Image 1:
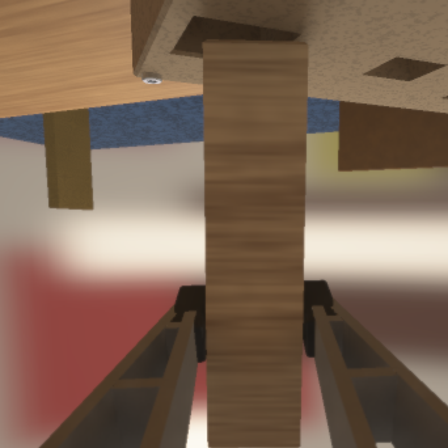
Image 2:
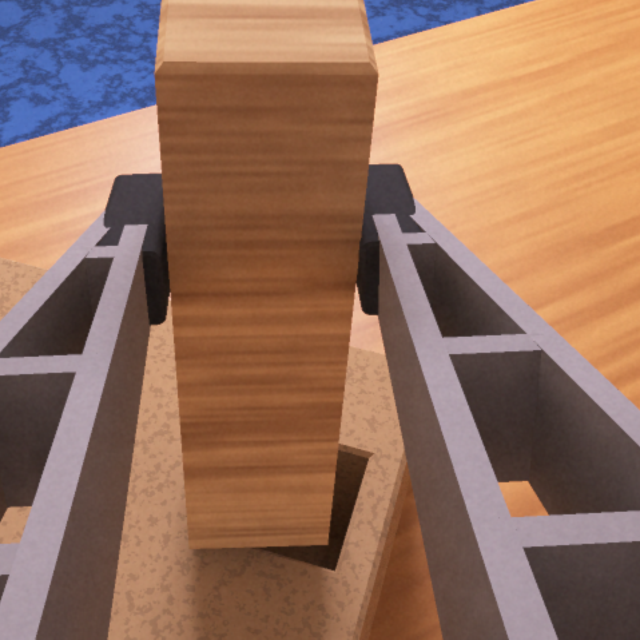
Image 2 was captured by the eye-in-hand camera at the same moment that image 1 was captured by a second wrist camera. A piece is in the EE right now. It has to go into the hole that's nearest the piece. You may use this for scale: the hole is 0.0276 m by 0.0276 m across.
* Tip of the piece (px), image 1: [255, 56]
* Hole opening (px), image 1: [231, 44]
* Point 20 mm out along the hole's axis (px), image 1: [232, 119]
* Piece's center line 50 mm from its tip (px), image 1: [255, 238]
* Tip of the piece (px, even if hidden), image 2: [257, 489]
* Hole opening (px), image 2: [289, 491]
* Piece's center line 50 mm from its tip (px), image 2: [259, 324]
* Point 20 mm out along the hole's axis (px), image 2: [291, 433]
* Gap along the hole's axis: 3.8 mm
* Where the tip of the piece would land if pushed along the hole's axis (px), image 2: [256, 500]
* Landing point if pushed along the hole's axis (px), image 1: [255, 42]
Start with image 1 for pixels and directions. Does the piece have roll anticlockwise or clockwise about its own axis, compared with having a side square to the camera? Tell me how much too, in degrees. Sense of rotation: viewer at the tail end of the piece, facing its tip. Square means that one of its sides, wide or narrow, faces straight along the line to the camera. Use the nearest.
0 degrees
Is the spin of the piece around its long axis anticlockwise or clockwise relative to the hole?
Anticlockwise
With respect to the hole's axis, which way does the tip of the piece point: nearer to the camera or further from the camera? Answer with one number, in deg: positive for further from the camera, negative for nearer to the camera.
0
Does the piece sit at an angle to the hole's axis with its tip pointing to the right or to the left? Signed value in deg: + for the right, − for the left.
0
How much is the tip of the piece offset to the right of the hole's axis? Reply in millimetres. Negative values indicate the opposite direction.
6.7
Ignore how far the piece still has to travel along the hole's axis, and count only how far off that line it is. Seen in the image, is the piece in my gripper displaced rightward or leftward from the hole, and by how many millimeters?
Rightward, 6.7 mm
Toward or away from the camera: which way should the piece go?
Away from the camera
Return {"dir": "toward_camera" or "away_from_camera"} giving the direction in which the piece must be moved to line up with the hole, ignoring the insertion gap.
{"dir": "away_from_camera"}
